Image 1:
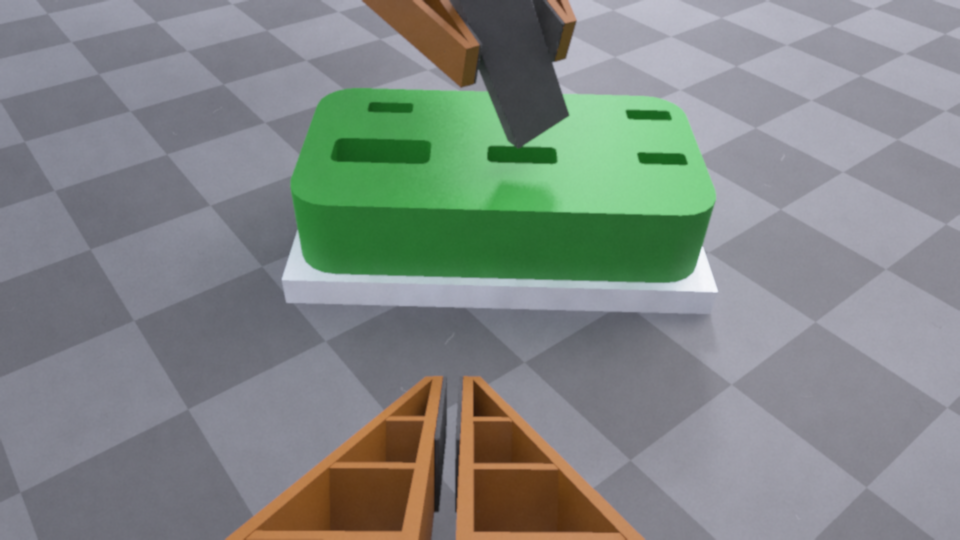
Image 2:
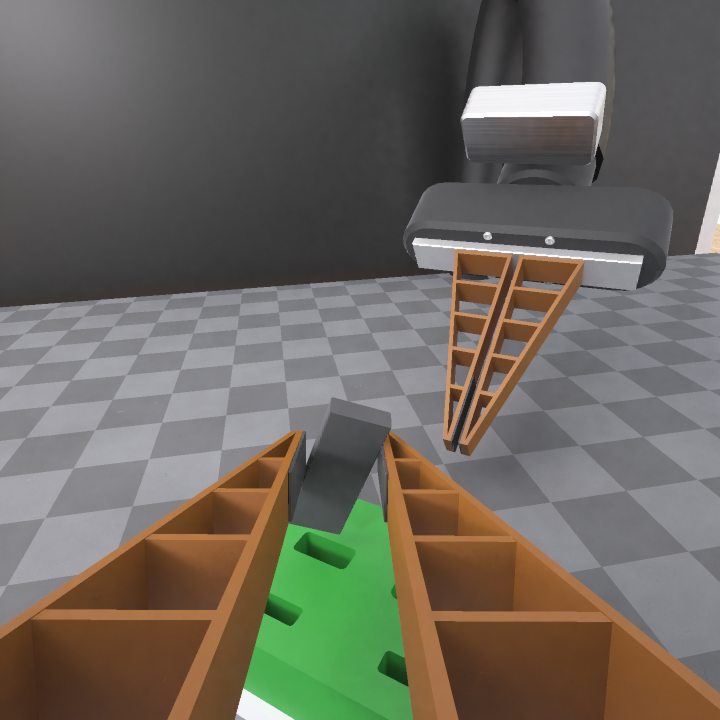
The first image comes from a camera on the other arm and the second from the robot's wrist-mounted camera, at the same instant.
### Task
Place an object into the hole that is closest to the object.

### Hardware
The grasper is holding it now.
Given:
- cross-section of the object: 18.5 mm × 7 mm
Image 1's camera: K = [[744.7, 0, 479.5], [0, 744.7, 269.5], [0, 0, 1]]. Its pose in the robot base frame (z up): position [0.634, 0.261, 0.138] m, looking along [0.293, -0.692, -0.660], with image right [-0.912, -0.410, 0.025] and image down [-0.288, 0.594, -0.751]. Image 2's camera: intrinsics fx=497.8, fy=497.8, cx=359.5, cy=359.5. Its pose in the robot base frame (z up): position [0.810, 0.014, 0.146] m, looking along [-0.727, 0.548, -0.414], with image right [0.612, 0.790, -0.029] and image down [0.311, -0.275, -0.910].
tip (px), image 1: (538,128)
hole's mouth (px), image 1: (522,154)
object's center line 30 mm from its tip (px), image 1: (504,36)
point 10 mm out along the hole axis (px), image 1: (524,125)
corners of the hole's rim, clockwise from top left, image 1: (487,145), (556,147), (558,164), (487,162)
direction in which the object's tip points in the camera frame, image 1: [0.35, 0.69, 0.64]
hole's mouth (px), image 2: (324,549)
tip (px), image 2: (314,520)
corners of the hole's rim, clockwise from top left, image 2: (307,530), (358,551), (343,570), (291,548)
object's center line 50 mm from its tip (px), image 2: (360,413)
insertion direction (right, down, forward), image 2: [0.03, 0.91, 0.41]
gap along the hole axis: 10.1 mm
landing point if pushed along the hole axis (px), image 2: (316,543)
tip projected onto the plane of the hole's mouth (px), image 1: (535,157)
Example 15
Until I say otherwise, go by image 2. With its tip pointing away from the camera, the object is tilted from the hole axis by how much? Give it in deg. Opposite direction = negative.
12
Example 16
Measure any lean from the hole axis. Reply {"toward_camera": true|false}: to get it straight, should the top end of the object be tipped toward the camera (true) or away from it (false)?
{"toward_camera": false}
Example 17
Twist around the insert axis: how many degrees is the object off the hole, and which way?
29°, counterclockwise
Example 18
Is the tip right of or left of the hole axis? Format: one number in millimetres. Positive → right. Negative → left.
-2.5
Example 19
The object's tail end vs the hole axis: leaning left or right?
right
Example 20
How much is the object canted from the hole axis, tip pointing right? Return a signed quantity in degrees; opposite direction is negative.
-18
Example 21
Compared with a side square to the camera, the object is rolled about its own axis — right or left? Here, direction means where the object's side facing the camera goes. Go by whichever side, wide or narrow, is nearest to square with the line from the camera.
right
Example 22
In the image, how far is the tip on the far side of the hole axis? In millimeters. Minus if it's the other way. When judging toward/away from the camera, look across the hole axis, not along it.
3.5
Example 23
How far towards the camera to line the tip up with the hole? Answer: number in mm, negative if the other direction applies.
3.5
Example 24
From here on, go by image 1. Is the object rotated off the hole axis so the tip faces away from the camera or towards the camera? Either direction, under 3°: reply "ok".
away
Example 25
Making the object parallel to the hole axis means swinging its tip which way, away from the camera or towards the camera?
towards
